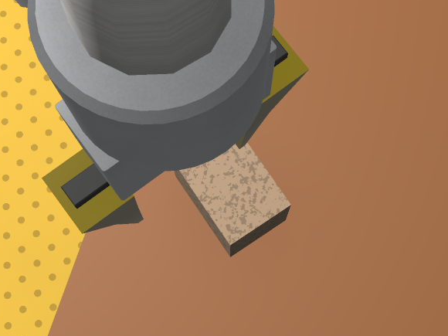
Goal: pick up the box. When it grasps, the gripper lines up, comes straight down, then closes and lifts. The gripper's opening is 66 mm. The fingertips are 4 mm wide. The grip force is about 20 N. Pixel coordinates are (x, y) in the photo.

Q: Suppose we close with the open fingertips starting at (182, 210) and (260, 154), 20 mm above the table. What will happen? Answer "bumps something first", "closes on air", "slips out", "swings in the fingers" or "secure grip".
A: secure grip
